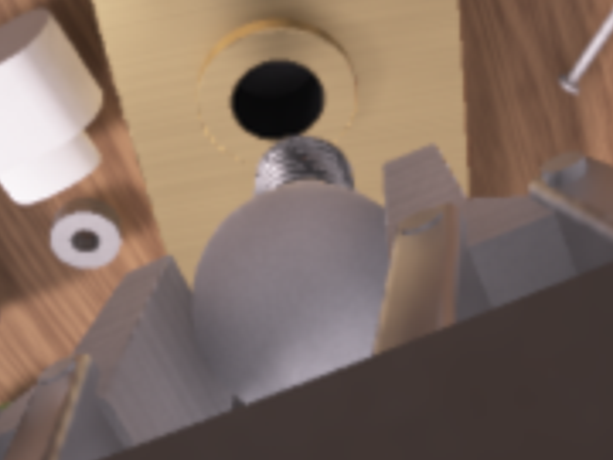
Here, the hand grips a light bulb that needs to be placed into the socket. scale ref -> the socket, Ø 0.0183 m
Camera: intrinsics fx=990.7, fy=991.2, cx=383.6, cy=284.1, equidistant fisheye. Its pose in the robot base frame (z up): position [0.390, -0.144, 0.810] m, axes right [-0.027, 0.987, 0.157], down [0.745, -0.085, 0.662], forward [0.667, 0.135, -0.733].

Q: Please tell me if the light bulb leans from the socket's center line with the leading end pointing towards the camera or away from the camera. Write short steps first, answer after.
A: If it were straight, the light bulb would be seen about 36° from end-on
It's seen about 28° from end-on
Its back end leans 36 - 28 = 8° towards the camera, so its leading end points away from the camera
So: away

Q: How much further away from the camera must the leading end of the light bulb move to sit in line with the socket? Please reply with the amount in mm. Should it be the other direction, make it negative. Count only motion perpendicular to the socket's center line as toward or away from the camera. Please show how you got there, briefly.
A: Leading end at [303, 177], socket at [277, 101]
Gap along the axis ≈ 26.5 mm
Pushed straight in, it lands at [290, 97]
Its miss has a component of 2.0 px towards the camera
Scale that way ≈ 4.46 px/mm
Offset = 2.0 / 4.46 = 0.4 mm
So: +0.4

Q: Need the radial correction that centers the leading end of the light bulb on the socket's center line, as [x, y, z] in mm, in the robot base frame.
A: [0.7, -2.5, 0.0]

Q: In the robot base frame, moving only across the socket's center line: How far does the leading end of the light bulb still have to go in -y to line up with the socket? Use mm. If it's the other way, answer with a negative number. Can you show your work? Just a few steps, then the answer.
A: Move right ≈ -2.5 mm, along [-0.09, 1.00, 0.00]
Move away from the camera ≈ 0.4 mm, along [1.00, 0.09, 0.00]
y: -2.5 × 1.0 + 0.4 × 0.09 = -2.5 mm
So: +2.5

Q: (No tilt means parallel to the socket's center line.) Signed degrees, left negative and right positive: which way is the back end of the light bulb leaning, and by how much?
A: -3°

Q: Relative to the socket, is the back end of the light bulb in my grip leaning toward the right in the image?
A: No

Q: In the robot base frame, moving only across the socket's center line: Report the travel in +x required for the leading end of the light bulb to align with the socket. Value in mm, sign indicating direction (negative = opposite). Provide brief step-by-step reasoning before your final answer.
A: Move right ≈ -2.5 mm, along [-0.09, 1.00, 0.00]
Move away from the camera ≈ 0.4 mm, along [1.00, 0.09, 0.00]
x: -2.5 × -0.09 + 0.4 × 1.0 = 0.6 mm
So: +0.6

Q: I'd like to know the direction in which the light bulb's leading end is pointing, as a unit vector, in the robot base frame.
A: [0.14, 0.06, -0.99]

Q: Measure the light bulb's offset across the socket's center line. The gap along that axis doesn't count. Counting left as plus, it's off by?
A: -2.5 mm

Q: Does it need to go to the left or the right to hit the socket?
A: left
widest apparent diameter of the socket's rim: 95 px
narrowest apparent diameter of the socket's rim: 81 px
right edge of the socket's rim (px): [325, 94]
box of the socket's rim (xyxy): [230, 59, 325, 141]
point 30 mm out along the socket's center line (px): [290, 194]
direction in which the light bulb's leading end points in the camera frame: [-0.10, -0.56, 0.83]
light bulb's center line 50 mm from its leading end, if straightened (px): [340, 398]
